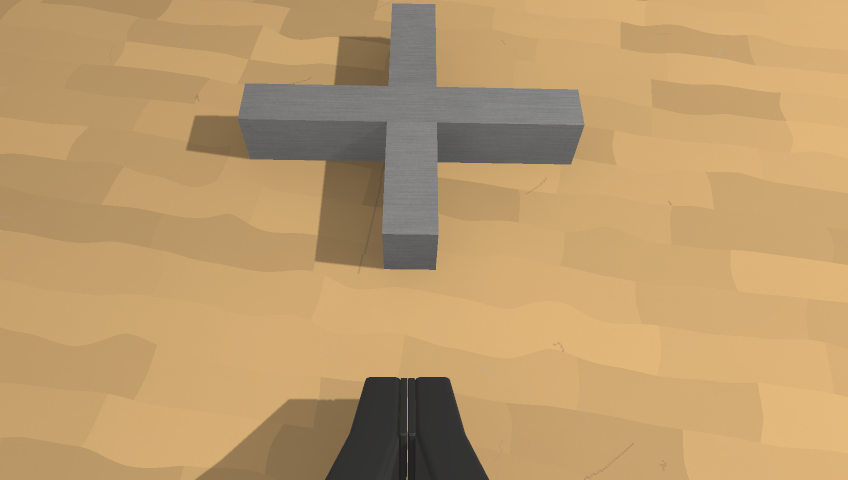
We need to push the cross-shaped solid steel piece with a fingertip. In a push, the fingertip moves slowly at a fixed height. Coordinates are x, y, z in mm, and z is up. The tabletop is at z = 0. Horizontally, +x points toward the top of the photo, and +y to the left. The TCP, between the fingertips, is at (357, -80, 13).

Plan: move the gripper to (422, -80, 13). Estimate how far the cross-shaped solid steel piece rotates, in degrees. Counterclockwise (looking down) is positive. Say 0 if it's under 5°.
0

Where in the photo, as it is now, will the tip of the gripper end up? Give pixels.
(408, 183)

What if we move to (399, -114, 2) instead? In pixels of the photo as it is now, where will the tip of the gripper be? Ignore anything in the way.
(528, 273)

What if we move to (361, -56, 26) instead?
(298, 367)
